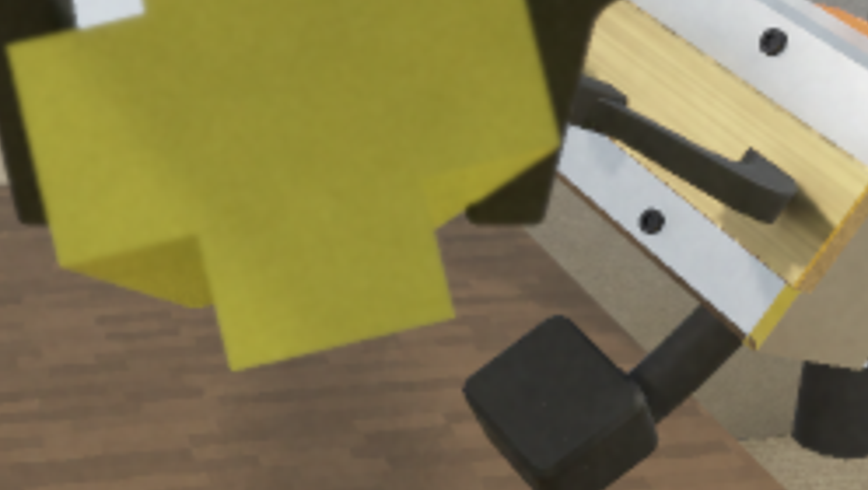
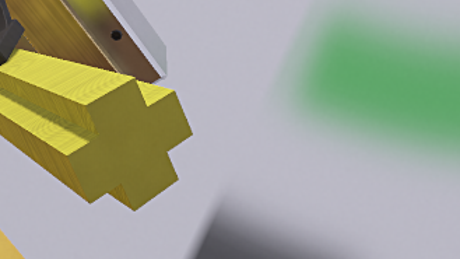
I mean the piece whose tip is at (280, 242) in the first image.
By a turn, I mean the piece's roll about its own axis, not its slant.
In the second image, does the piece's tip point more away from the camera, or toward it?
Toward
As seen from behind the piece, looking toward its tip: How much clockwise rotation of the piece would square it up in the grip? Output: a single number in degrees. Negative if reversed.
14
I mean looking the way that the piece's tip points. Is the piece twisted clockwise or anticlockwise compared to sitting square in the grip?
Anticlockwise
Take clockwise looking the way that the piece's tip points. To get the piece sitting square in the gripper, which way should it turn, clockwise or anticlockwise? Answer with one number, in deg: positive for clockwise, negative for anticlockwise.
14
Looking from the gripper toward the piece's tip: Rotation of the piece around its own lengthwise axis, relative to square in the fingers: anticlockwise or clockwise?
Anticlockwise
